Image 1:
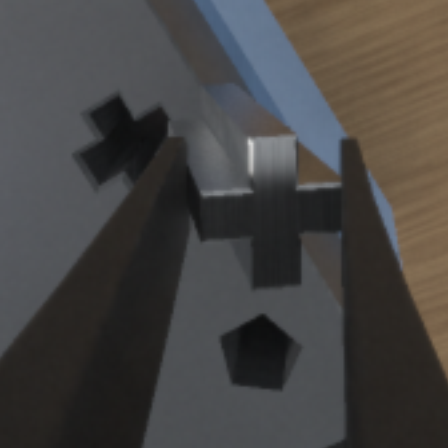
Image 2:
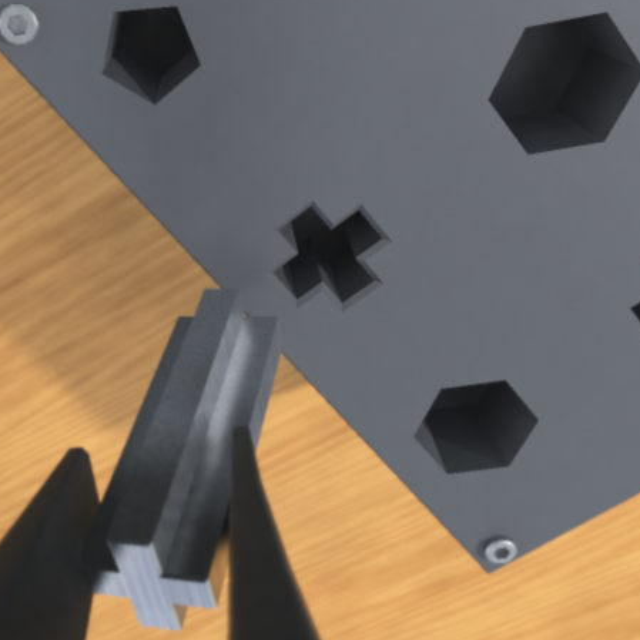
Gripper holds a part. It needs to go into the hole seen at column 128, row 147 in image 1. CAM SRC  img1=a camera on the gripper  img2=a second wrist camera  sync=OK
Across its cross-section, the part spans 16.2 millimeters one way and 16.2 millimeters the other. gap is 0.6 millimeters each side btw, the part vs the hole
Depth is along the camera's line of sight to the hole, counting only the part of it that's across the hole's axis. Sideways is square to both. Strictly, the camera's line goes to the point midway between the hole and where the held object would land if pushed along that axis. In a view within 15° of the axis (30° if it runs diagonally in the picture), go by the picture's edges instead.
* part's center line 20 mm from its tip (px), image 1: [237, 160]

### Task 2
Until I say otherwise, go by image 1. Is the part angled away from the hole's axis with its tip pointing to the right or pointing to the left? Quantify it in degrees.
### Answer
9.0 degrees left

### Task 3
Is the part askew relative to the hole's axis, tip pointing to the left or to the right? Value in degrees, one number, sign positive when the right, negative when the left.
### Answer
-9.0

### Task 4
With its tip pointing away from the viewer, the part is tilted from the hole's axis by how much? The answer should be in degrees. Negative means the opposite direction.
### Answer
+14.6
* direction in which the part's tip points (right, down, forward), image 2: [0.27, -0.56, 0.78]

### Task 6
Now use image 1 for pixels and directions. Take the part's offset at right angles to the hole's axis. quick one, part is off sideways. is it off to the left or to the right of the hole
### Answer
to the right

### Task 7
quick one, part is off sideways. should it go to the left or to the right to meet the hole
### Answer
to the left
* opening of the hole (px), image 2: [327, 258]
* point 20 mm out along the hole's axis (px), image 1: [98, 193]
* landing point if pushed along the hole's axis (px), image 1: [224, 117]
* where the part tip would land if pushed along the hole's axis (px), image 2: [229, 302]

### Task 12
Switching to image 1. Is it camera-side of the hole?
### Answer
Yes.

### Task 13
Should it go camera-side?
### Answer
No.

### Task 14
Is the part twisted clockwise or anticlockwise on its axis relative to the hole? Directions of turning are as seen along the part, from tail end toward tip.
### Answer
clockwise

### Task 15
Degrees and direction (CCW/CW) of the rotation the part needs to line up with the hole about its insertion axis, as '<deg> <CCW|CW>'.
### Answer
30.5 CCW
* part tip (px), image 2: [230, 328]
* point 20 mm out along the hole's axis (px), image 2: [346, 317]
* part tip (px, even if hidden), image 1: [218, 134]

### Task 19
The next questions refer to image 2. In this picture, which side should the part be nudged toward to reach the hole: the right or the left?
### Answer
It should be nudged toward the right.

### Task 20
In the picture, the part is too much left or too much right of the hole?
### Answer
Too much left
